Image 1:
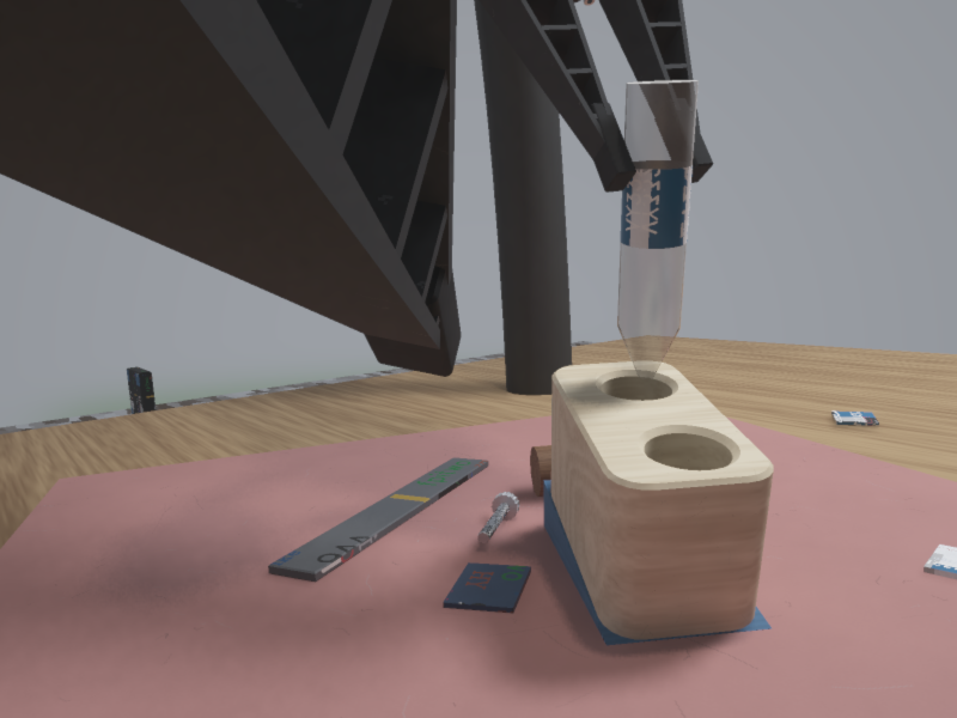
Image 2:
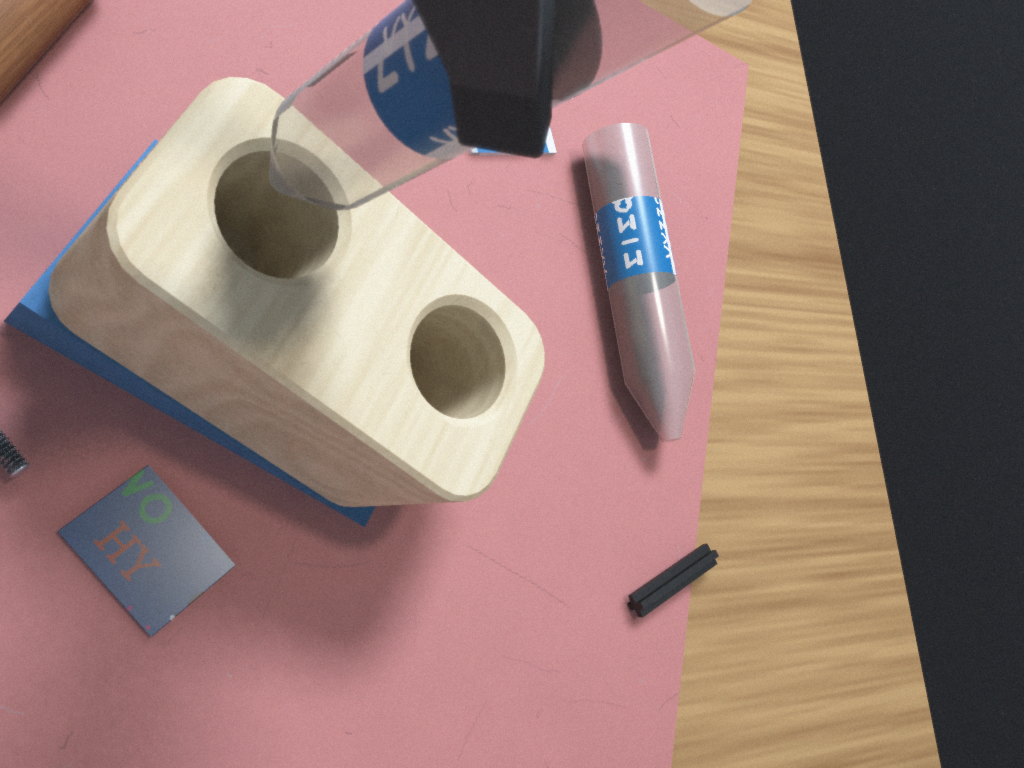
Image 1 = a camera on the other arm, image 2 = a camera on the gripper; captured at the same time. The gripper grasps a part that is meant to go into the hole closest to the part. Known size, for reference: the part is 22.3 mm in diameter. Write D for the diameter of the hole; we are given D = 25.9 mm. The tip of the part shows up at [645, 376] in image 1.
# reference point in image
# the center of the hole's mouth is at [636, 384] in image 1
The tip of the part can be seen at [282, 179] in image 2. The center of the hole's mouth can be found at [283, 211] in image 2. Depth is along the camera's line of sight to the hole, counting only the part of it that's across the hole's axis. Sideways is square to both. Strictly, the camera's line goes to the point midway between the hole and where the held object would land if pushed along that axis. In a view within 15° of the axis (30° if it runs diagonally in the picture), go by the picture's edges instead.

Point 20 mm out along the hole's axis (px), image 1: [639, 332]
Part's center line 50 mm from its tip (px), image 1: [653, 244]
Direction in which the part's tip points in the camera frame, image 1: [0.04, 0.92, 0.38]
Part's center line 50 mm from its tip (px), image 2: [424, 88]
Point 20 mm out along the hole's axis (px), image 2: [329, 179]
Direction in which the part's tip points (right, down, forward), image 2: [-0.63, 0.10, 0.77]
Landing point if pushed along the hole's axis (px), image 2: [279, 181]
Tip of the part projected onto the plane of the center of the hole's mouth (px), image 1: [645, 379]

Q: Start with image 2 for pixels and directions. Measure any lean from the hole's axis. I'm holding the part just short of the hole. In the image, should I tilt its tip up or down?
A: Down
